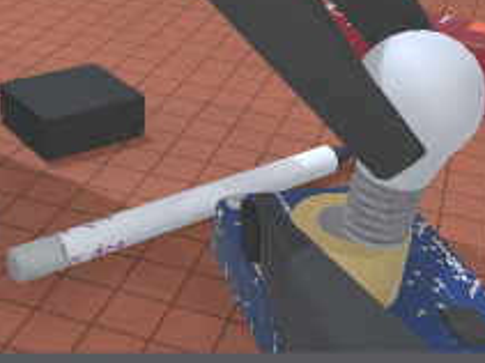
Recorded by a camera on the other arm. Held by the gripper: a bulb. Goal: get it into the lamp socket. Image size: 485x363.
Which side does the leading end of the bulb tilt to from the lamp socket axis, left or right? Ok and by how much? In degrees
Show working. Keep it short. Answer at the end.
Leading end at [372, 230]
30 mm back along its center line: [418, 92]
If it were straight, that would be at [401, 89]
The difference has a component of 16.8 px right
At about 5.78 px/mm, that's 16.8 / 5.78 = 2.9 mm
Its upper end leans asin(2.9 / 30) = 6° that way, so its leading end points left
=> 6° left
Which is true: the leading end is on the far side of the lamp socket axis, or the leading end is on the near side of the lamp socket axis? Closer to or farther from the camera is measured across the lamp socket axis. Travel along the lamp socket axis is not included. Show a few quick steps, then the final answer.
Leading end at [372, 230], lamp socket at [351, 223]
Gap along the axis ≈ 7.3 mm
Pushed straight in, it lands at [366, 261]
Its miss has a component of 34.4 px to the near side
Scale that way ≈ 2.55 px/mm
Offset = 34.4 / 2.55 = 13.5 mm
=> near side
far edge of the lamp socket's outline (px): [354, 206]
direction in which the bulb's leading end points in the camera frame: [-0.15, 0.84, 0.52]
